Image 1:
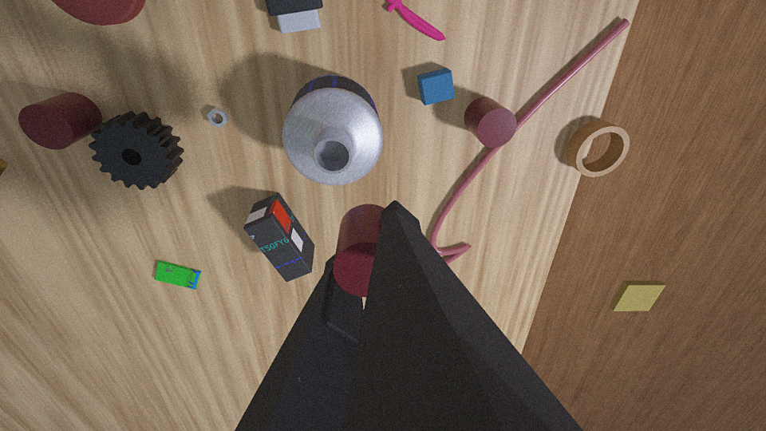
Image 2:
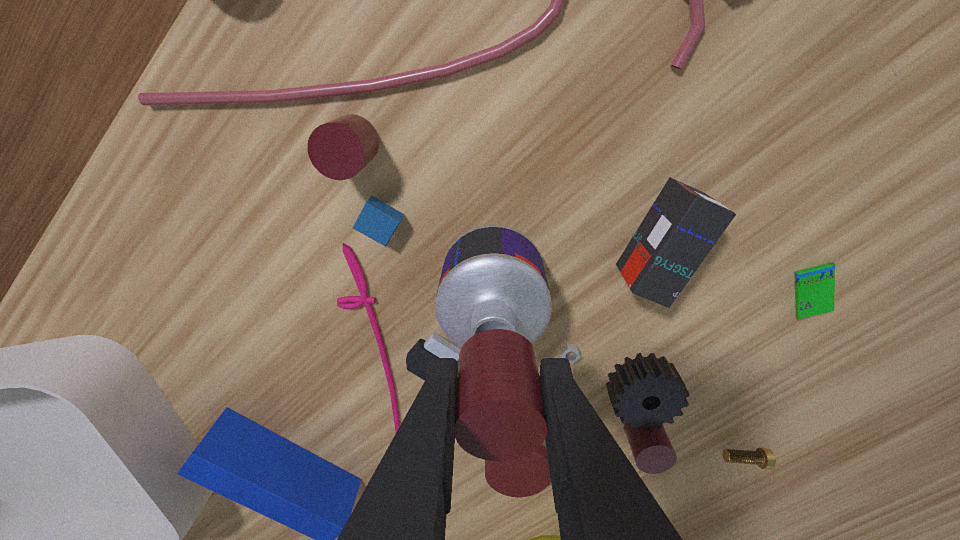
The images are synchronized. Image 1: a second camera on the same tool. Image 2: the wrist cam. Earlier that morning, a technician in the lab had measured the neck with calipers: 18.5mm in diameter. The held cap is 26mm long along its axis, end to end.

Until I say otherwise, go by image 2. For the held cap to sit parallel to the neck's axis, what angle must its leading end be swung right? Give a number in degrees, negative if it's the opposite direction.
+1
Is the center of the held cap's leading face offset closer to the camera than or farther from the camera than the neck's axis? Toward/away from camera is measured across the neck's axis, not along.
closer
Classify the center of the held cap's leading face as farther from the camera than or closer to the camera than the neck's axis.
closer
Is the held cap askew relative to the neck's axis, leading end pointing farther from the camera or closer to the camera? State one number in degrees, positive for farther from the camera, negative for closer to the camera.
-5
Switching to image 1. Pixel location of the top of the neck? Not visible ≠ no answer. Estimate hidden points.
[332, 156]
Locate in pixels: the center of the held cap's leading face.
[368, 229]
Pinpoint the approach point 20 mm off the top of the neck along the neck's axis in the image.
[331, 174]
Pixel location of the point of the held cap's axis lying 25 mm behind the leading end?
[367, 268]
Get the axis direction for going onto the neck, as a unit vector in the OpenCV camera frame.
[-0.10, -0.52, 0.85]
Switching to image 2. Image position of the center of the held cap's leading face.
[497, 358]
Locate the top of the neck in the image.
[493, 336]
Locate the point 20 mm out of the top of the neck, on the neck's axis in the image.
[493, 369]
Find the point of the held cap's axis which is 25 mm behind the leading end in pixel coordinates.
[500, 428]
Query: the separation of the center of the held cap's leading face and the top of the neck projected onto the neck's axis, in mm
40.2 mm
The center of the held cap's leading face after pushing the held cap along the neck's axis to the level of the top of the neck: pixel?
[496, 292]
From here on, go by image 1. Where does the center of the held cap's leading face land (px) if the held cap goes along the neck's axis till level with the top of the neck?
[363, 183]
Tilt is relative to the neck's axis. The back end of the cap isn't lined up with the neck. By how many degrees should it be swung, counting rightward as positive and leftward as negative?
+4°
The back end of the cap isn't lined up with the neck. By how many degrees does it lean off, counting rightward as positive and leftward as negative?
-4°
